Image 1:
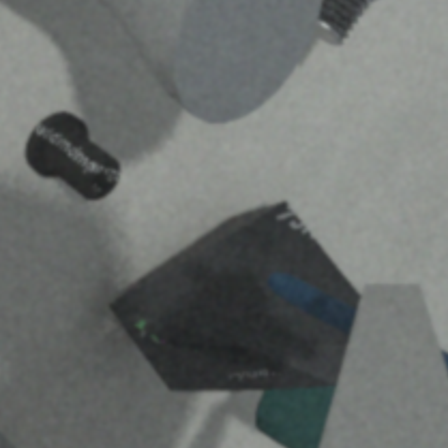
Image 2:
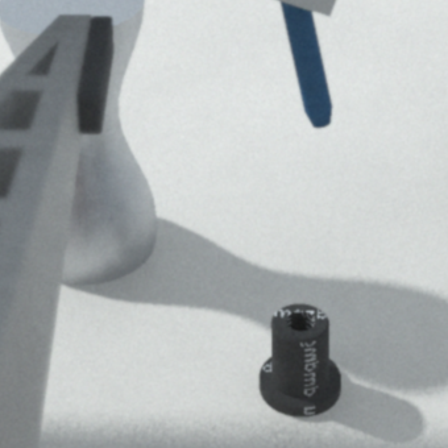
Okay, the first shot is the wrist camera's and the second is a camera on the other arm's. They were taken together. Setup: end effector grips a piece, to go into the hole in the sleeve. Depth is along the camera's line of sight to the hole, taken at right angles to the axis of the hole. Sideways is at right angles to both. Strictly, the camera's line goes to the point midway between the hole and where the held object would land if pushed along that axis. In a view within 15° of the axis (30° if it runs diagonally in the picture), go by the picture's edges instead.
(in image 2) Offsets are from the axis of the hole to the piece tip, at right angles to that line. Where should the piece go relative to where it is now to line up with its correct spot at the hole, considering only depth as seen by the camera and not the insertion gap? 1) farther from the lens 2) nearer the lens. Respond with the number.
2
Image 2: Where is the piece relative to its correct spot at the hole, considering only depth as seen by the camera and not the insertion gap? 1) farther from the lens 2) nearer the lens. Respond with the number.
1
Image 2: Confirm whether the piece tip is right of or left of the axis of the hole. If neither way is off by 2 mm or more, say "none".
right
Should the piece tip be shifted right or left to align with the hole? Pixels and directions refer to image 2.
left
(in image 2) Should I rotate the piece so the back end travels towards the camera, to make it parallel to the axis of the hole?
yes
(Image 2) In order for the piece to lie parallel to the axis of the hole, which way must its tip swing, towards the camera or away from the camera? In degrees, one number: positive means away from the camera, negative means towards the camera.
5
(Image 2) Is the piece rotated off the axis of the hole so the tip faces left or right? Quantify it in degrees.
12° right
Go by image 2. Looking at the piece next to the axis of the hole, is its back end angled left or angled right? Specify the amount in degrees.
12° left
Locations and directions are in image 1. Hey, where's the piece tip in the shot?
(273, 279)
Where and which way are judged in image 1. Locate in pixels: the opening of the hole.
(102, 180)
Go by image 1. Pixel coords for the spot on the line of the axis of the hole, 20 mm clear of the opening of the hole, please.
(187, 241)
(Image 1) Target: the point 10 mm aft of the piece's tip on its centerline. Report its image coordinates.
(322, 306)
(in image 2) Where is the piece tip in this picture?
(321, 123)
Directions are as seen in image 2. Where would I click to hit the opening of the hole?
(300, 321)
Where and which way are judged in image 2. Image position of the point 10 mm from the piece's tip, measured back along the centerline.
(308, 61)
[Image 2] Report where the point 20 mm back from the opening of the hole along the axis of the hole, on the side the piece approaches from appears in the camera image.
(300, 214)
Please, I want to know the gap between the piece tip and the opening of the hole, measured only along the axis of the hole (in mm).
34.6
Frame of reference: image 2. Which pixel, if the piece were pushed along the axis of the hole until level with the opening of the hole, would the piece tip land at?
(319, 313)
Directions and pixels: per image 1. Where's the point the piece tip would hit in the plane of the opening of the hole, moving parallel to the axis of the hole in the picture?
(117, 174)
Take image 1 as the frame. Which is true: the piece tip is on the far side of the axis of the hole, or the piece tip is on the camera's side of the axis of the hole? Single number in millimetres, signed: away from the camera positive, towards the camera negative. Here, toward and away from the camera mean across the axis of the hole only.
2.4
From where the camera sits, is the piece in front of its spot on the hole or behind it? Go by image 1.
behind
